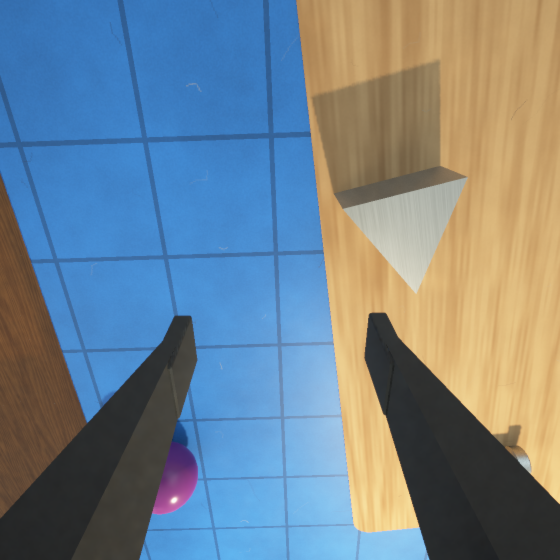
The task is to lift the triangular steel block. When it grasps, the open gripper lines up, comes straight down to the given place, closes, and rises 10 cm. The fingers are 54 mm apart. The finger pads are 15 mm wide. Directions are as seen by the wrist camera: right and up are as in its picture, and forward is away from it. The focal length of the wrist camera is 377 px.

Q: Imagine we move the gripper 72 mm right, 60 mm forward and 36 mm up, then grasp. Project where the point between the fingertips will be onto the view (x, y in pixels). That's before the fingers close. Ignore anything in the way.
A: (431, 242)

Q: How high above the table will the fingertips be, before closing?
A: 10 mm

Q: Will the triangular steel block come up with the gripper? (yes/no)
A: no
